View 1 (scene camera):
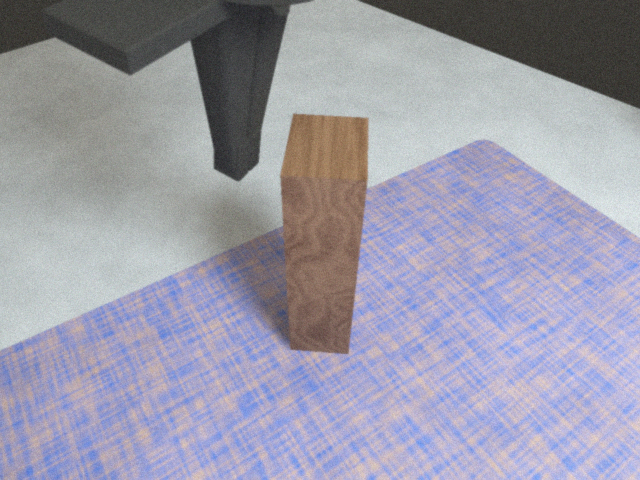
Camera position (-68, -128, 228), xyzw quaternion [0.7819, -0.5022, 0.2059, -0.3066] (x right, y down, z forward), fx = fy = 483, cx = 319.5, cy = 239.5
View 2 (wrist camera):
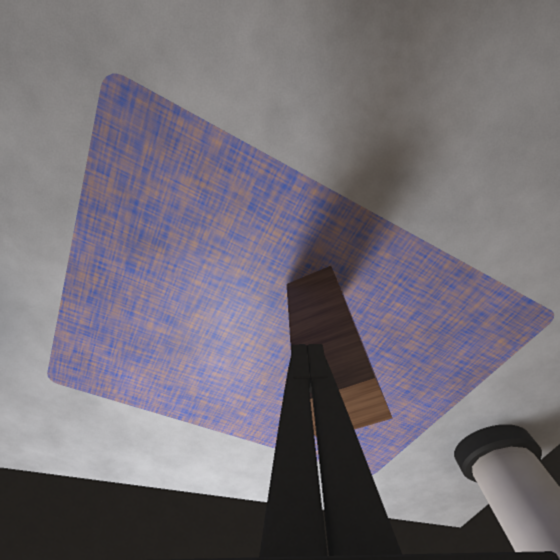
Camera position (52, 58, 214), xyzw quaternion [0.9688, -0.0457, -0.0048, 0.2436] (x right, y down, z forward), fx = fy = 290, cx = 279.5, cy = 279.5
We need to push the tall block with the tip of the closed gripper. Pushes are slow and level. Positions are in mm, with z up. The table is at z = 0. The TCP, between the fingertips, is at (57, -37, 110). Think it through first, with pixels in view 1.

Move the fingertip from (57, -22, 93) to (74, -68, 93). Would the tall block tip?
Center of mass: (324, 249)
Path: (209, 188) to (325, 196)
The push is 93 mm up, and the edge of the base is 16 mm past the center of mass.
Tipping takes table friction over about 0.2, and most tables have more.
Answer: Yes.
